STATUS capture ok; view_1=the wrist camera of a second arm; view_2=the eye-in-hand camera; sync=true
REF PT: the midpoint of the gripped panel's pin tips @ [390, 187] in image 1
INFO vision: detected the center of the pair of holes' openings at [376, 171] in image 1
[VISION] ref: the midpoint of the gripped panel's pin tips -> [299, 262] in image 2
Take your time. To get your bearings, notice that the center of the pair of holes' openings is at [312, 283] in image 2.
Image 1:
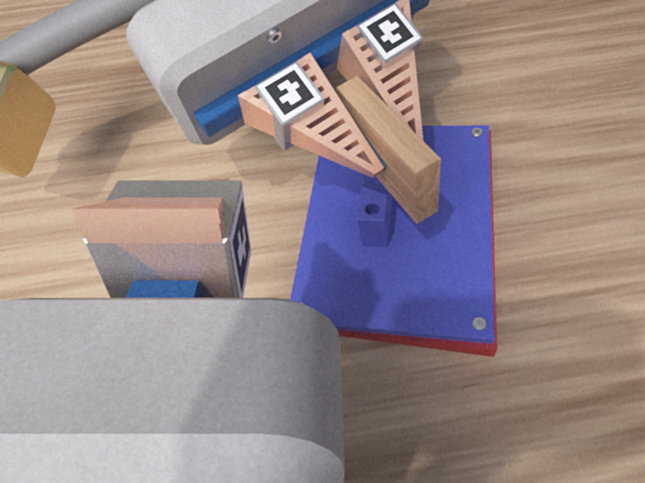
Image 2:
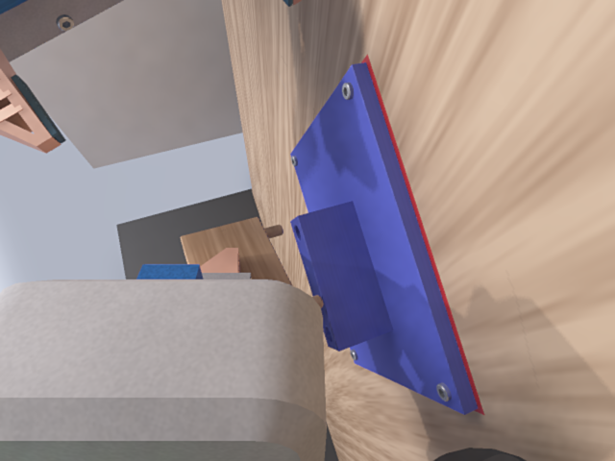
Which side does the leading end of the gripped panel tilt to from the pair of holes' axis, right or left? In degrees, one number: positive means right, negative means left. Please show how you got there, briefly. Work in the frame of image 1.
Leading end at [390, 187]
30 mm back along its center line: [385, 135]
If it were straight, that would be at [386, 135]
The difference has a component of 1.3 px left
At about 2.96 px/mm, that's 1.3 / 2.96 = 0.4 mm
Its rear end leans asin(0.4 / 30) = 1° that way, so its leading end points right
Final answer: 1

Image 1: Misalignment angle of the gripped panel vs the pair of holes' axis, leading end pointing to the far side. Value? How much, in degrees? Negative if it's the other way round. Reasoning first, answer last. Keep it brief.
Leading end at [390, 187]
30 mm back along its center line: [385, 135]
If it were straight, that would be at [386, 135]
The difference has a component of 0.2 px to the near side
At about 2.19 px/mm, that's 0.2 / 2.19 = 0.1 mm
Its rear end leans asin(0.1 / 30) = 0° that way
Final answer: 0

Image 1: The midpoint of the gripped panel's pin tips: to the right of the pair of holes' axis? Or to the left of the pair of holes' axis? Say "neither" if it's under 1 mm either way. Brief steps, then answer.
Leading end at [390, 187], pair of holes at [376, 171]
Gap along the axis ≈ 0.5 mm
Pushed straight in, it lands at [390, 188]
Its miss has a component of 12.3 px right
Scale that way ≈ 2.49 px/mm
Offset = 12.3 / 2.49 = 4.9 mm
Final answer: Right

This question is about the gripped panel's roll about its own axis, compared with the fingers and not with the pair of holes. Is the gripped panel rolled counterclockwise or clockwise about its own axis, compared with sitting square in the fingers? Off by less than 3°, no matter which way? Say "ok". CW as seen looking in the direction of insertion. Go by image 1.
Clockwise

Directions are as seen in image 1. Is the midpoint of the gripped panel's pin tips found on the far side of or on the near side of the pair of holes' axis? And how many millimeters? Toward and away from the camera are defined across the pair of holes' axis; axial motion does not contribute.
Near side, 9.2 mm

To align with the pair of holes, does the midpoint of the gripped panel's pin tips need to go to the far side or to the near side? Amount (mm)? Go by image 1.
Far side, 9.2 mm

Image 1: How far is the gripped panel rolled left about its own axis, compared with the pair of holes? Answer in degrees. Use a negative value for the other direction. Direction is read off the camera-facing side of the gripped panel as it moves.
-38

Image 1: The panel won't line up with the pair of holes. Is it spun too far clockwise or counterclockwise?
It's spun 38° too far counterclockwise.
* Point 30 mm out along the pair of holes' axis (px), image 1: [370, 118]
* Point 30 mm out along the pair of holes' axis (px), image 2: [228, 311]
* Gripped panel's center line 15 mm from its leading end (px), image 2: [260, 274]
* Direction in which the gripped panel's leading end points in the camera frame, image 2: [0.92, -0.25, 0.31]
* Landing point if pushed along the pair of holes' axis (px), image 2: [301, 261]
